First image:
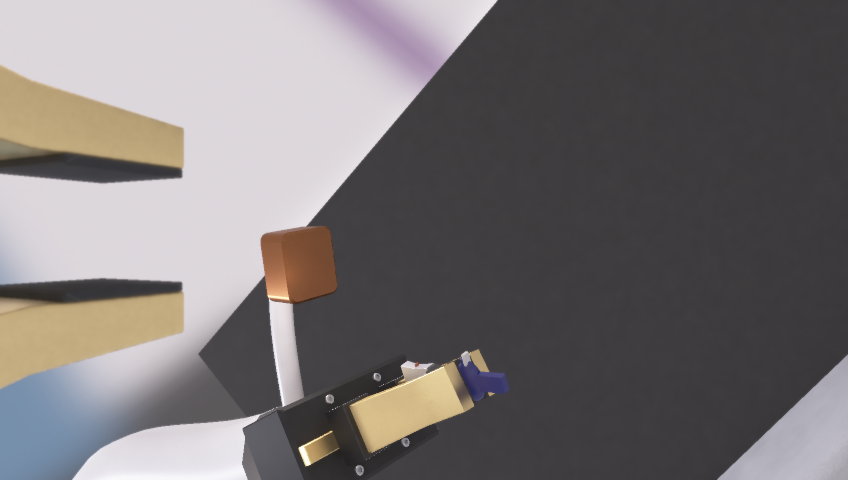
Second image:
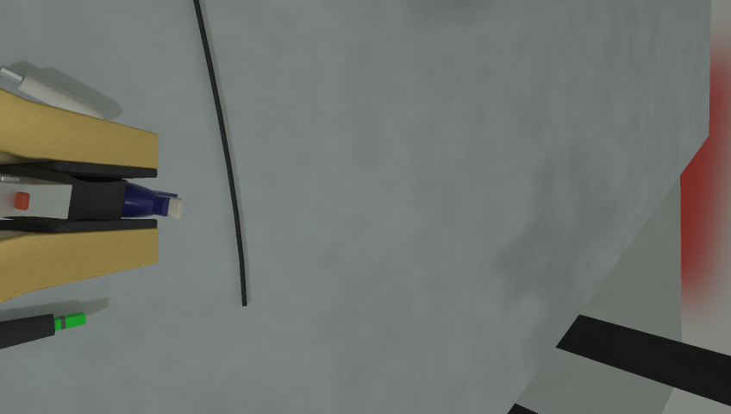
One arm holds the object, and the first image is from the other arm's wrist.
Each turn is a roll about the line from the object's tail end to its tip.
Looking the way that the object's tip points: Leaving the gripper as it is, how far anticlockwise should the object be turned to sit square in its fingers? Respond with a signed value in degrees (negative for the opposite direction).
9
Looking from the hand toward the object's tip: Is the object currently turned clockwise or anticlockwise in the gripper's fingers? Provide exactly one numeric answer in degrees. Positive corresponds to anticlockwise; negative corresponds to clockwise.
-9
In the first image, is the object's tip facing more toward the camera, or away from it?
toward
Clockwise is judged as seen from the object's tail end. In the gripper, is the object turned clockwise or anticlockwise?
clockwise
